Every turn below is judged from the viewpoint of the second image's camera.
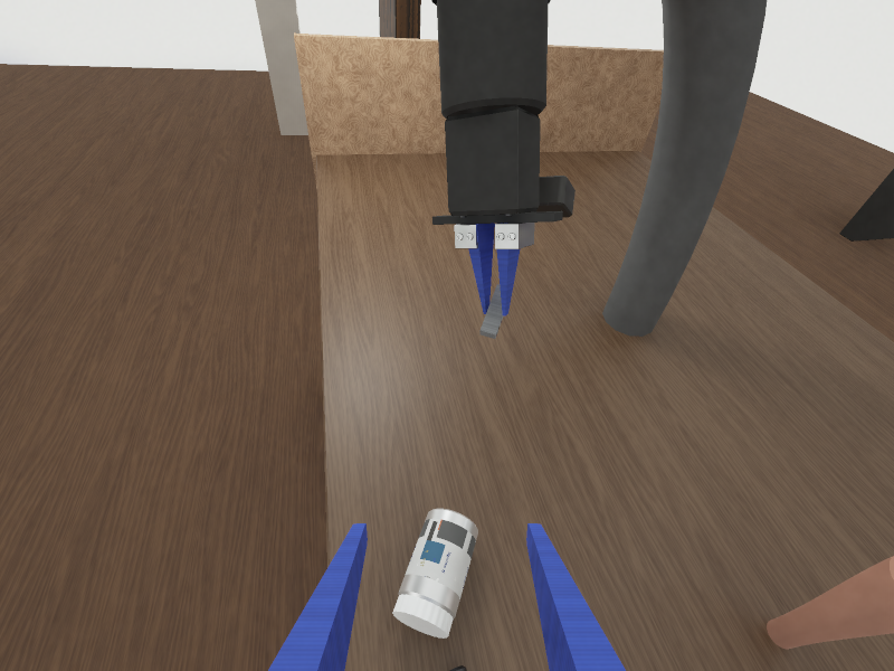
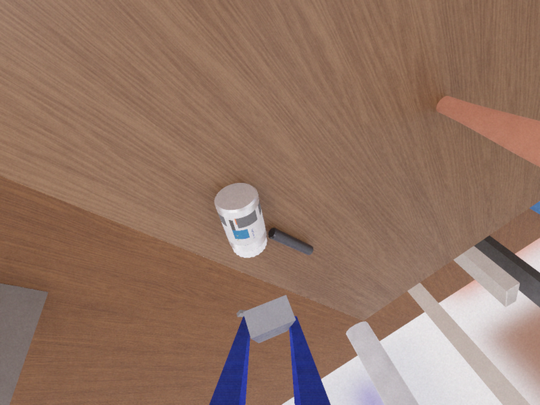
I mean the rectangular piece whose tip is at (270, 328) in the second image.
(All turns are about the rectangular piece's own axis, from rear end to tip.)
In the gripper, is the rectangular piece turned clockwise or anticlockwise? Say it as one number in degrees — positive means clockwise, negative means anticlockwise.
-21
